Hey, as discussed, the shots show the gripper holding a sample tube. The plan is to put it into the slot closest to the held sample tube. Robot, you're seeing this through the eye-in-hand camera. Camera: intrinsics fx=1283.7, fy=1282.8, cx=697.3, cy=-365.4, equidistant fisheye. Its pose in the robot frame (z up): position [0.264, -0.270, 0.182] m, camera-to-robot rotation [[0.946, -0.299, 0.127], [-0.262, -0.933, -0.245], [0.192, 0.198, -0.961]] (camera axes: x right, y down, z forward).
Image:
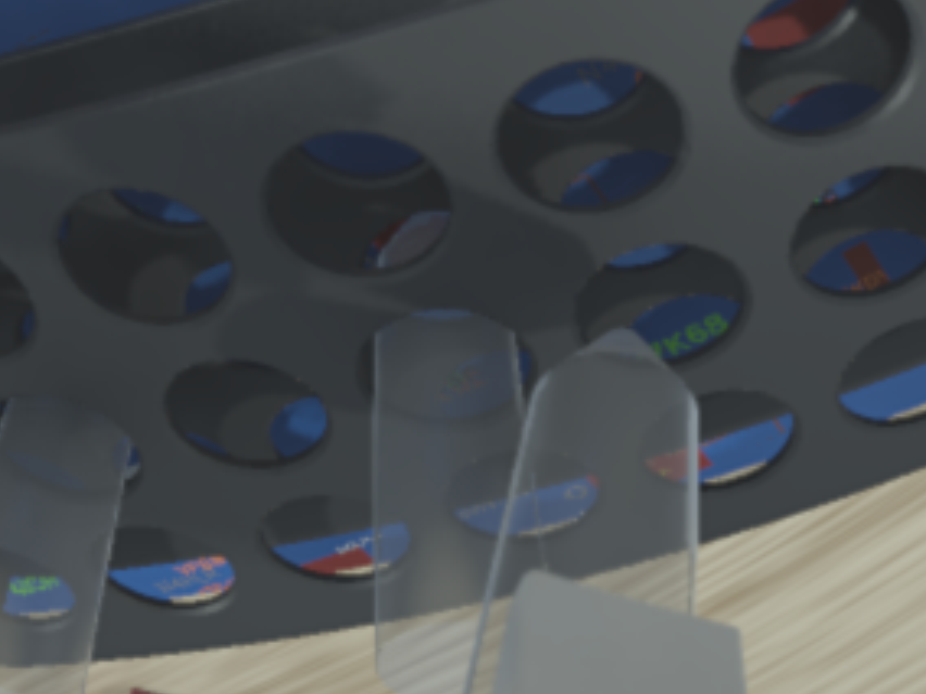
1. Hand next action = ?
Swing the sample tube's tail end 9° to the right and 13° further from the camera, pivoting on its tip. Move the sample tube 6.1 mm to the right and 2.4 mm further from the camera. Then guide it straight in.
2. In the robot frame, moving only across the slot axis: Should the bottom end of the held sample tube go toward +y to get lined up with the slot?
No
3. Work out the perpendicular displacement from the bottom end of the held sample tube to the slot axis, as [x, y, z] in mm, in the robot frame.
[5.8, -3.1, 0.0]
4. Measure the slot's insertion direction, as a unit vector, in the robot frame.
[0.00, 0.00, -1.00]
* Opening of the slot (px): [661, 313]
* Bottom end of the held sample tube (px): [622, 343]
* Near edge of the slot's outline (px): [647, 250]
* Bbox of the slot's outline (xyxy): [575, 247, 746, 372]
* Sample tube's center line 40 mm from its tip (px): [599, 532]
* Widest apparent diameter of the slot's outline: 173 px
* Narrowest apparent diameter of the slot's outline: 122 px
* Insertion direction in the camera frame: [-0.19, -0.20, 0.96]
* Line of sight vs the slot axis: 43°
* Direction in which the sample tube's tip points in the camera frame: [0.01, 0.00, 1.00]
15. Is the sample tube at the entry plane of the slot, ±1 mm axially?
No
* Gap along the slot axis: 7.0 mm
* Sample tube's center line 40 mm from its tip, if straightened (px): [677, 576]
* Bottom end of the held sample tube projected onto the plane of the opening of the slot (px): [614, 310]
